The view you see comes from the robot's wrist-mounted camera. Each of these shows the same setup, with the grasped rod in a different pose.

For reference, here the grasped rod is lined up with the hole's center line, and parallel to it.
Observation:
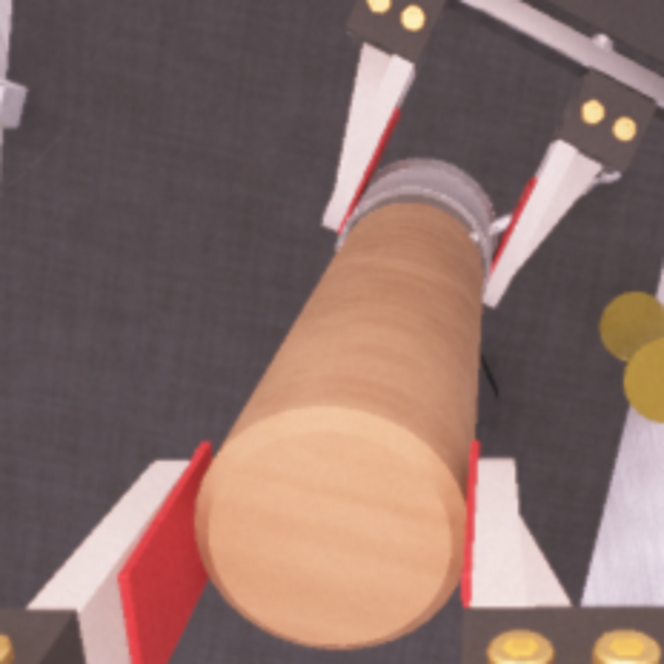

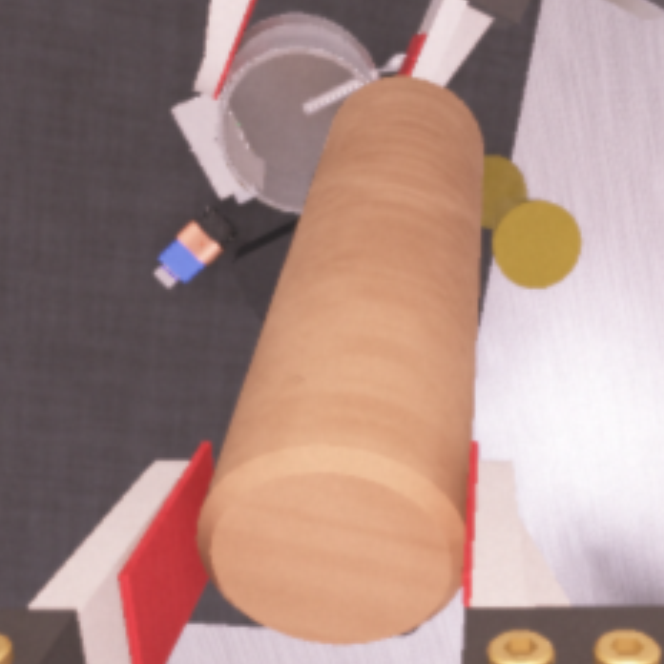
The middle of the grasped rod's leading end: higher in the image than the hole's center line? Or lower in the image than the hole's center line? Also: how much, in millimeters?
2 mm lower
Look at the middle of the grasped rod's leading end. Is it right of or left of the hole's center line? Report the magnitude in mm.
20 mm right
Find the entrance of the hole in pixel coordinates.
(302, 133)
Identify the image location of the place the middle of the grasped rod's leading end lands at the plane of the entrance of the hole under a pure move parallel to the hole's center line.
(403, 139)
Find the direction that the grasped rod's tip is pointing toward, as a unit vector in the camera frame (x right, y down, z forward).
[0.00, -0.59, 0.81]
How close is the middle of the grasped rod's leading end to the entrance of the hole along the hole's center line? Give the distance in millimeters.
Can't tell exactly from nearly end-on: probably 0 to 18 mm. A look from the side would settle it.

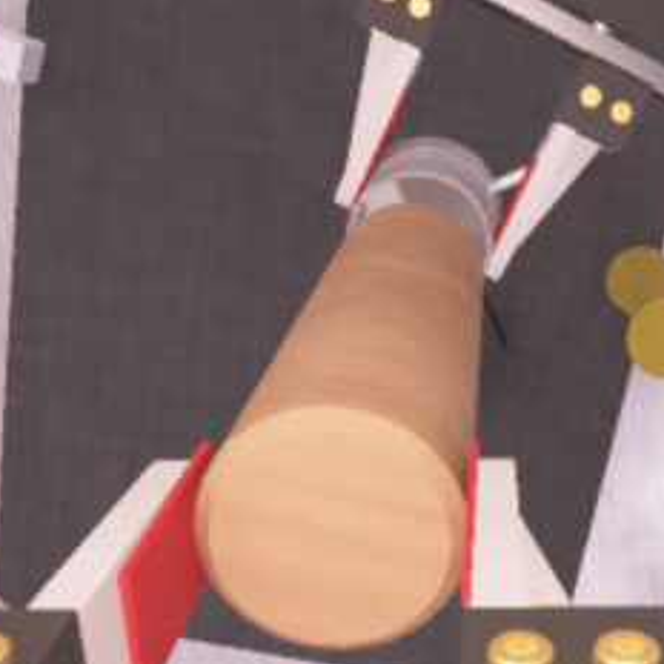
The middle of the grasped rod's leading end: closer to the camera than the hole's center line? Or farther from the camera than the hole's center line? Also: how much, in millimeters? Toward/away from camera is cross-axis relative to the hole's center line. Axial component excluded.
0 mm
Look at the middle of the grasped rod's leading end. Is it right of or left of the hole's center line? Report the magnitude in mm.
0 mm
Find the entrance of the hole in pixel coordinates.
(419, 244)
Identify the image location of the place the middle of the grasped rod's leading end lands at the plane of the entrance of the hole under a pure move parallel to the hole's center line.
(419, 243)
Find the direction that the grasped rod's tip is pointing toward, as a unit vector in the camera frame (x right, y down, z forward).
[-0.01, -0.37, 0.93]
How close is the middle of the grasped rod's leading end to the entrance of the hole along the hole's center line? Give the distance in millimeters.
22 mm
